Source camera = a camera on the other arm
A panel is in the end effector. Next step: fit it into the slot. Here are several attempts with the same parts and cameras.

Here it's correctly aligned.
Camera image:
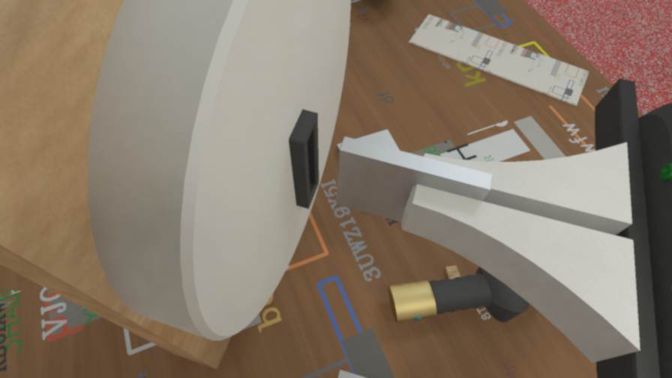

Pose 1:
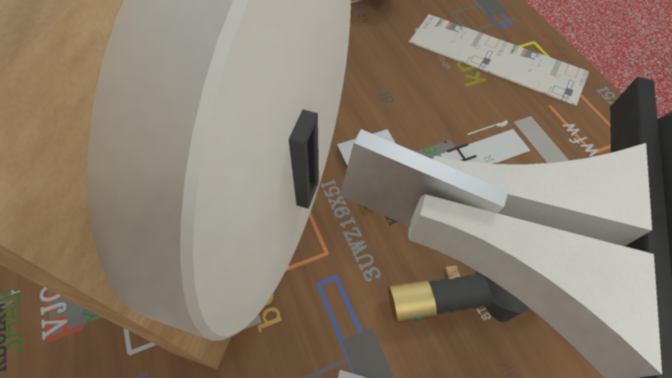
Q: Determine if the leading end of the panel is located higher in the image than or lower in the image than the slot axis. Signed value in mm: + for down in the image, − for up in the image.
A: -3

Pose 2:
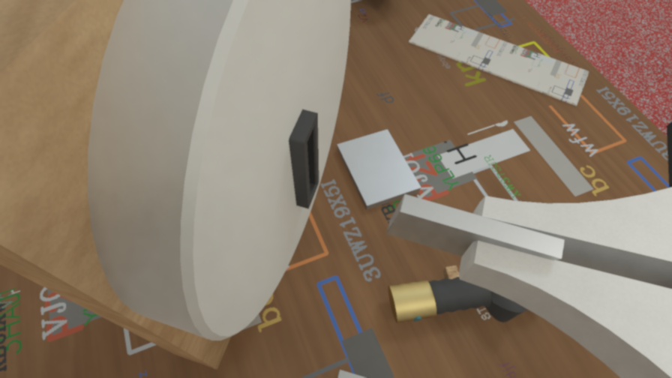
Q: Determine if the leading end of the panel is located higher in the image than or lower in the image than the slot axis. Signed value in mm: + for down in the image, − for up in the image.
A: 8

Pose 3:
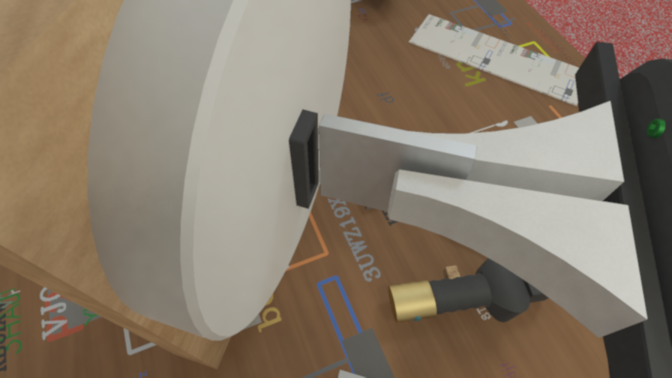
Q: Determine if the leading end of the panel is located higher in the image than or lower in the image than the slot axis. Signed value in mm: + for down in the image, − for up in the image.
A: -3
